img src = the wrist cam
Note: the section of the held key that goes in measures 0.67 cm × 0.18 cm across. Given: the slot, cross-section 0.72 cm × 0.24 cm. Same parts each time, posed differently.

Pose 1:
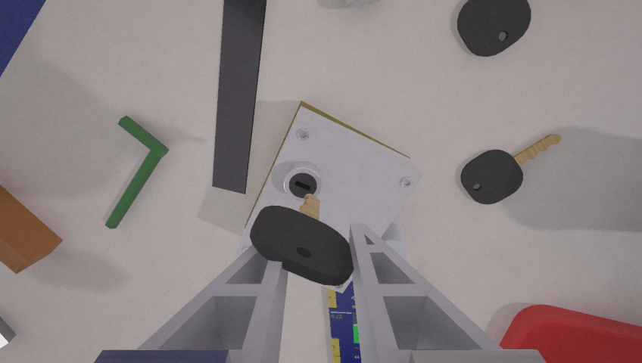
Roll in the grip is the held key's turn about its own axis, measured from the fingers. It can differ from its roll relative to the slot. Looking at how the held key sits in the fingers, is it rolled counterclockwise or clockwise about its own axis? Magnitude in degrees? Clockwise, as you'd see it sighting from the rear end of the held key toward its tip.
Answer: Clockwise, 25 deg
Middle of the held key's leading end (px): (311, 196)
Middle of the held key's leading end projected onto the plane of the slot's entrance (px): (312, 172)

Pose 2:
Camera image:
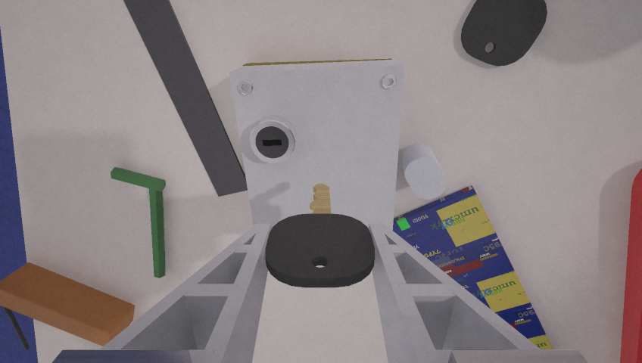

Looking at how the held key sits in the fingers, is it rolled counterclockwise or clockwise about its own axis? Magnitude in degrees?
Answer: 0 deg
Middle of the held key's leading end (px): (320, 185)
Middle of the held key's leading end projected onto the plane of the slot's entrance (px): (320, 173)

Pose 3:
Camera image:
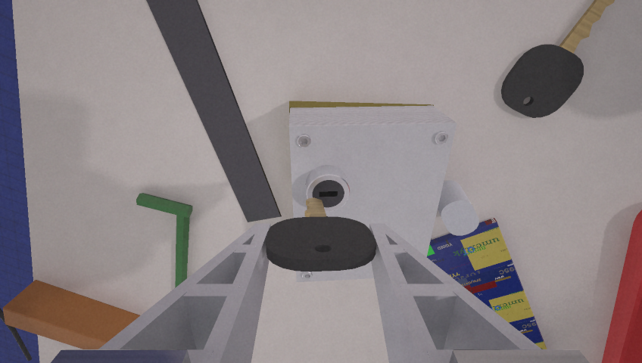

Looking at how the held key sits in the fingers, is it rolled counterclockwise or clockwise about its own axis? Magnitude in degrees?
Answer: 0 deg
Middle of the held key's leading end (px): (312, 200)
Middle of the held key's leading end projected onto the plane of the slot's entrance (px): (311, 192)

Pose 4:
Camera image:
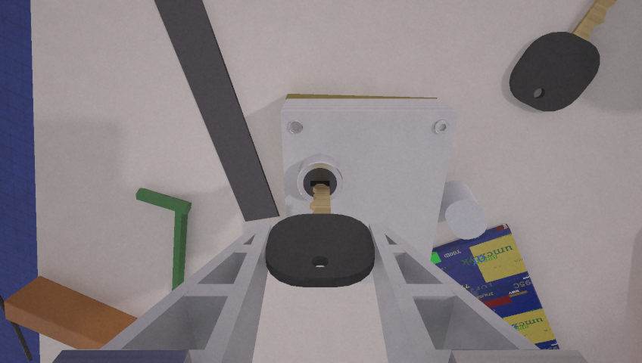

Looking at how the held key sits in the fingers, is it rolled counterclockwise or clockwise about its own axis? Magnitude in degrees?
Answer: 0 deg
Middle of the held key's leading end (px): (320, 185)
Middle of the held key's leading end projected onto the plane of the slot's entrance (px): (320, 183)

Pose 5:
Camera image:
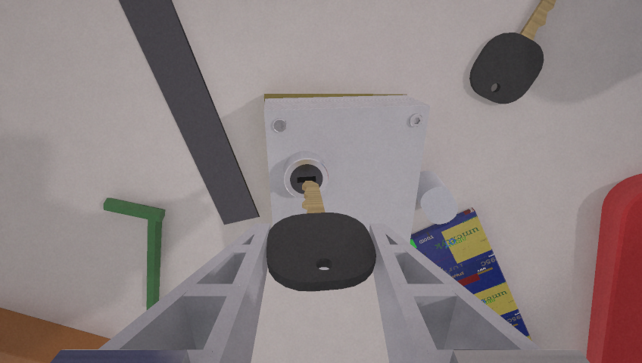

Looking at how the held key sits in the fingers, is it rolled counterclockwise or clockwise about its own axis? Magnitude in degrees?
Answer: Clockwise, 1 deg
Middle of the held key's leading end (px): (308, 182)
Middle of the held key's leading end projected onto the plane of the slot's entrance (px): (306, 176)

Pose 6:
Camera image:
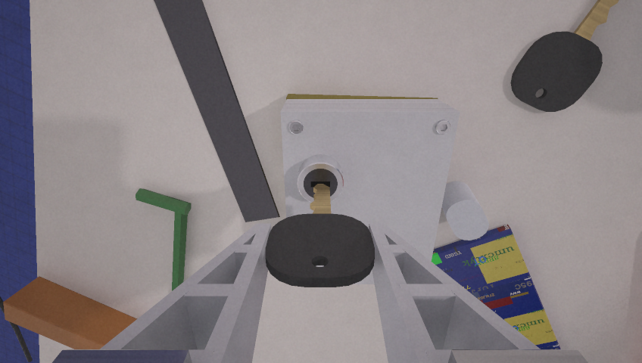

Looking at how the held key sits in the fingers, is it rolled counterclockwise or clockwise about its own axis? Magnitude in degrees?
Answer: 0 deg
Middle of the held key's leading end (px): (320, 186)
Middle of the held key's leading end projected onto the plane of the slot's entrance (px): (320, 184)

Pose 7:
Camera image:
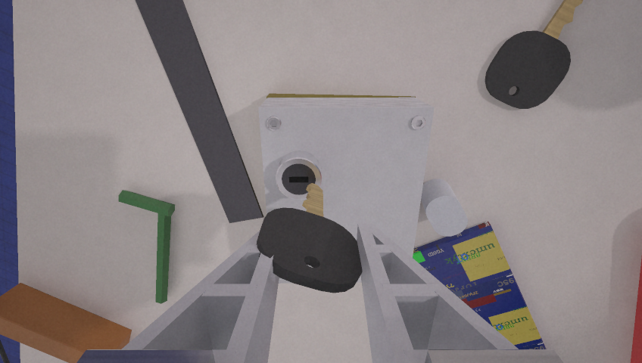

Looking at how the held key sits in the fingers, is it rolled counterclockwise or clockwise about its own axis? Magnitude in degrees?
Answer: Clockwise, 21 deg
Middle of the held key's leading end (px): (313, 185)
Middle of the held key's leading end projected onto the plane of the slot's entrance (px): (313, 182)

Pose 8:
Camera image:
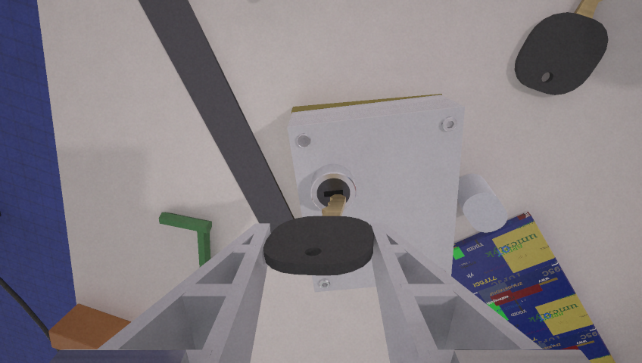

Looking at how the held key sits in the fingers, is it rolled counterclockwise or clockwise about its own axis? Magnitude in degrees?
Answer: Counterclockwise, 4 deg
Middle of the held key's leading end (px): (337, 196)
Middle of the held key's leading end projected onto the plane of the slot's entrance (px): (337, 193)
